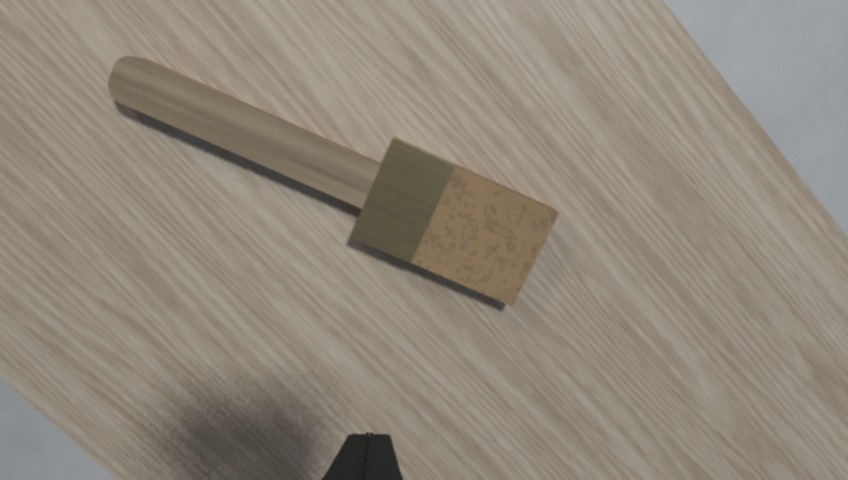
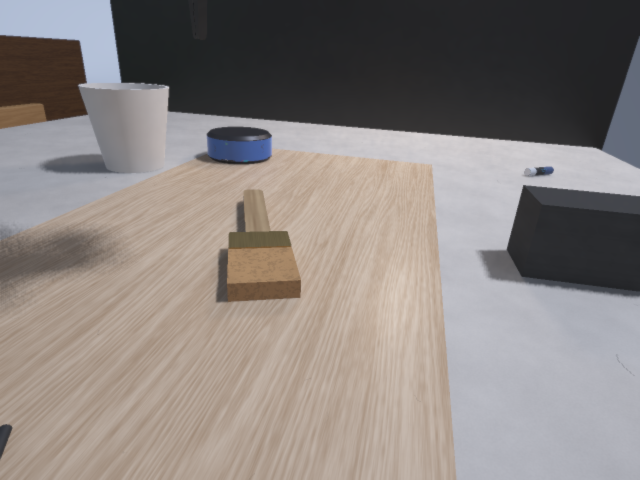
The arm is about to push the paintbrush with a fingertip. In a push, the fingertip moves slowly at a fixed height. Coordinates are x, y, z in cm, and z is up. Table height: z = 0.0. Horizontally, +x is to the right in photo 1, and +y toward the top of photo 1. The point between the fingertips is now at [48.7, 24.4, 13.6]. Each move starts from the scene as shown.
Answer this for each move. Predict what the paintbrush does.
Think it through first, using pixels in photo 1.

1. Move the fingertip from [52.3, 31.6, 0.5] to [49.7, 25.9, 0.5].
Center of mass: [369, 185]
Path: [484, 94] to [417, 240]
Looking along the push, its line passes 2.6 cm left of the center of mass.
Pushing on the left turns it clockwise.
Answer: It slides, and turns clockwise by about 20° (seen from above).

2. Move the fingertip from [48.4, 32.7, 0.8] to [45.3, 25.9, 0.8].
Center of mass: [369, 185]
Path: [382, 65] to [308, 242]
Looking along the push, its line passes 1.3 cm right of the center of mass.
Pushing on the right turns it counterclockwise.
Answer: It slides, and turns counterclockwise by about 30° (seen from above).
